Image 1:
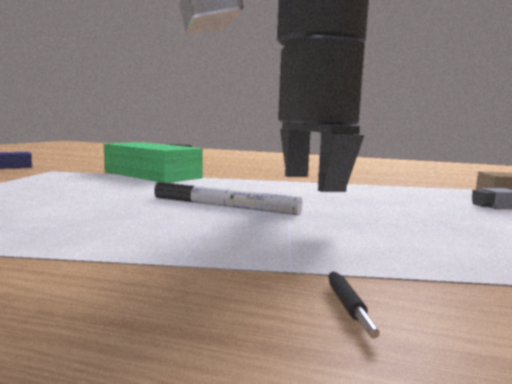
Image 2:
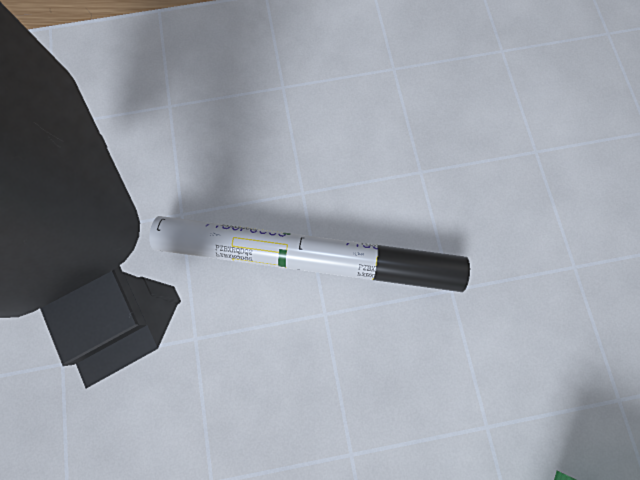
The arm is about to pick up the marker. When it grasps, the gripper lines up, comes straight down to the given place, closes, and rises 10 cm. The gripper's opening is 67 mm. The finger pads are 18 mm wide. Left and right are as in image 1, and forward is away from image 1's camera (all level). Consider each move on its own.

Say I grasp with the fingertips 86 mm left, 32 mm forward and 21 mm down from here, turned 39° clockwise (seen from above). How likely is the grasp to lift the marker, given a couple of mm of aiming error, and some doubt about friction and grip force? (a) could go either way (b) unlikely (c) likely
c

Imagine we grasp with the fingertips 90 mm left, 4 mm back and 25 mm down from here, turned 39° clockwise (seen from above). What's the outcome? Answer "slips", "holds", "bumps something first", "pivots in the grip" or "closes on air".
bumps something first

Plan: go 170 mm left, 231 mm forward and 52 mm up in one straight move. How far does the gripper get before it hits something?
All the way

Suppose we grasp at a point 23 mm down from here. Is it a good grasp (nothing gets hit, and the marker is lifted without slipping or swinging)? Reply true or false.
false

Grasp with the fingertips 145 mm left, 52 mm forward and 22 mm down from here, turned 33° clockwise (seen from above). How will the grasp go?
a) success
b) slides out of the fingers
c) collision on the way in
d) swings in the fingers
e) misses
a

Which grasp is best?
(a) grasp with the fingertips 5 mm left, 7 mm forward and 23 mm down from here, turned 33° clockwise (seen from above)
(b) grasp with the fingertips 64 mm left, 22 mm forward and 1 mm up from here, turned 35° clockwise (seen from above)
(a)

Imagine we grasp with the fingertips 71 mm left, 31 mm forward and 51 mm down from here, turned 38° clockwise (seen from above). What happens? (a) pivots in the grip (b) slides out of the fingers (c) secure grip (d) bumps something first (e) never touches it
d

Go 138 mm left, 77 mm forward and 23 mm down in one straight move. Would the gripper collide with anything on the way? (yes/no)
yes

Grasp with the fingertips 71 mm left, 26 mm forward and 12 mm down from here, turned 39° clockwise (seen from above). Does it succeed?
No

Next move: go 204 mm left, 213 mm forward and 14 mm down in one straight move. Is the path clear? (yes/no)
no

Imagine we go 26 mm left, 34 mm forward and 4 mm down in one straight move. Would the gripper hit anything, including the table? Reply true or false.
false

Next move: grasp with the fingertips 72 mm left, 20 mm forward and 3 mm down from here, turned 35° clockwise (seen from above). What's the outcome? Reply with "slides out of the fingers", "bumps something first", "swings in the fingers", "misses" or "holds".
misses

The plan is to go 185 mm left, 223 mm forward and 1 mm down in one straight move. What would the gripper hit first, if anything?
The block
